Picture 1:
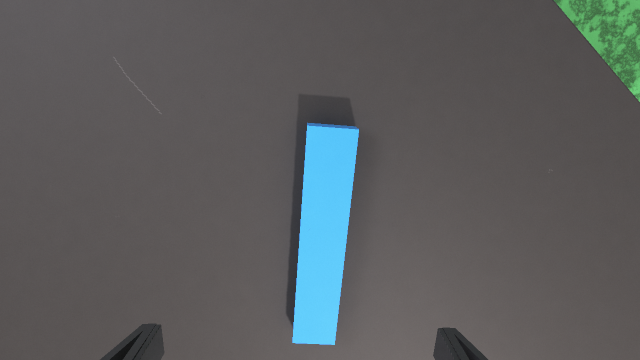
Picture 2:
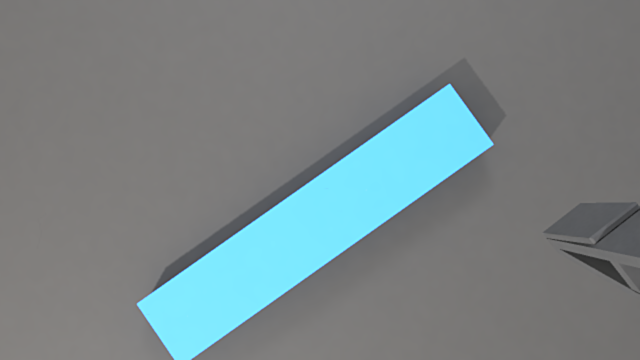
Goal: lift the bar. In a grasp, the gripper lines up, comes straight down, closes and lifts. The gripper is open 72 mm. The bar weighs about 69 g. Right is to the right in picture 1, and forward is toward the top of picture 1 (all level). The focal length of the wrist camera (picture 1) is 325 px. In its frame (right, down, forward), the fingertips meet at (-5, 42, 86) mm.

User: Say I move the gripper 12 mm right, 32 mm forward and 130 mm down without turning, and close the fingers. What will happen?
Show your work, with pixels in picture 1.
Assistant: Open fingertips: (266, 136) and (382, 141)
Their height above the table: 11 mm
Way in: clear.
The fingers overlap it by 4 mm from their tips.
Width at the pads: 30 mm
Once gripped, the pads press on it head-on.
Weight: about 69 g
Center of mass: (321, 241), 72 mm horizontally from the middle of where it's gripped
The pads can hold that.
Answer: It's held firmly, and lifts cleanly.
